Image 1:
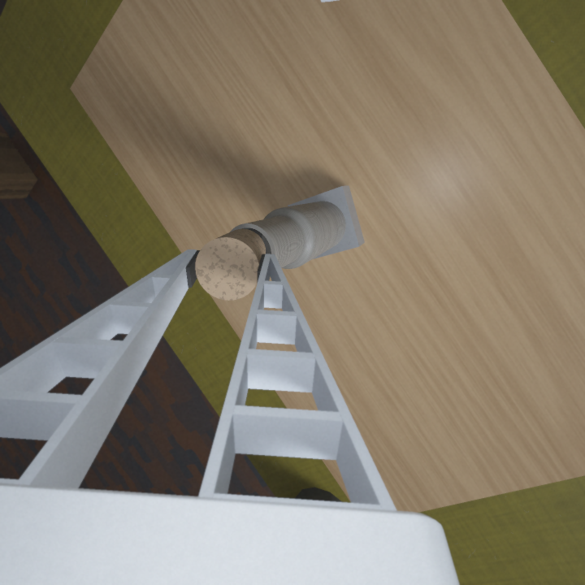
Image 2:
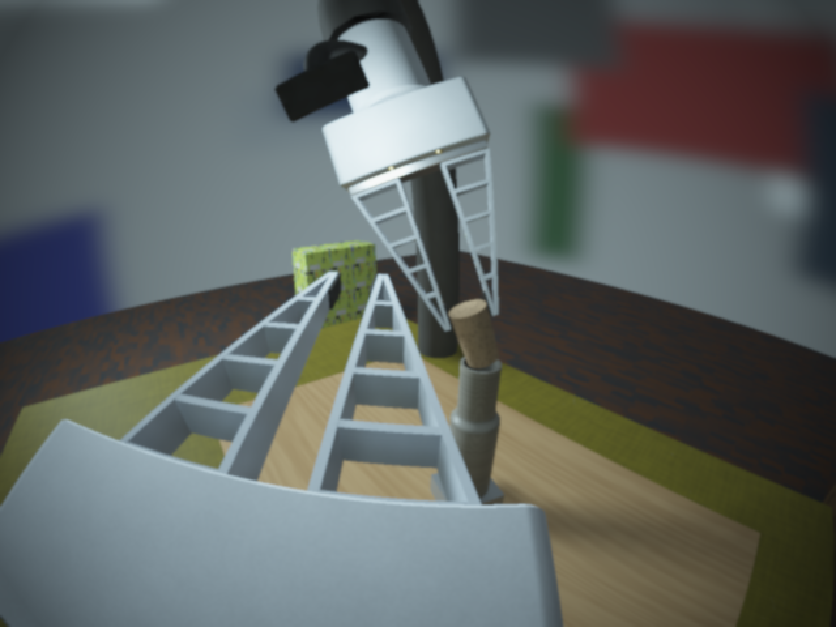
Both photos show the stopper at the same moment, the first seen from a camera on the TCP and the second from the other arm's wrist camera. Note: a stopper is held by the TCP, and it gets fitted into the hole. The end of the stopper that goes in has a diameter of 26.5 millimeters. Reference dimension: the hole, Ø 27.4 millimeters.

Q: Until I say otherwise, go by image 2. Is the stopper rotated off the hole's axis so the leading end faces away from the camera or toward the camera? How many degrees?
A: Away, 5°
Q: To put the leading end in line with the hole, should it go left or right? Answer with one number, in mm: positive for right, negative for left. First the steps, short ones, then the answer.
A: Leading end at [483, 358], hole at [481, 363]
Gap along the axis ≈ 4.4 mm
Pushed straight in, it lands at [482, 364]
Its miss has a component of 1.7 px right
Scale that way ≈ 1.3 px/mm
Offset = 1.7 / 1.3 = 1.3 mm
Answer: -1.3
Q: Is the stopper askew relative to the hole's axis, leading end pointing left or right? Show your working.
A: Leading end at [483, 358]
30 mm back along its center line: [472, 324]
If it were straight, that would be at [486, 321]
The difference has a component of 13.9 px left
At about 1.38 px/mm, that's 13.9 / 1.38 = 10.1 mm
Its rear end leans asin(10.1 / 30) = 20° that way, so its leading end points right
Answer: Right
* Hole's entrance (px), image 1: [249, 252]
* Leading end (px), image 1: [243, 251]
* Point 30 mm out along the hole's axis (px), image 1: [219, 263]
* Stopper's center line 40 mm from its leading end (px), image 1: [228, 268]
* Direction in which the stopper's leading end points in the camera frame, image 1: [0.03, -0.29, 0.96]
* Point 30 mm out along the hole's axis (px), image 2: [484, 326]
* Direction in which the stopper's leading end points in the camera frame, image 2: [0.34, 0.88, 0.33]
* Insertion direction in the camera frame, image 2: [-0.01, 0.94, 0.34]
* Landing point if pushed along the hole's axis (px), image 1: [247, 250]
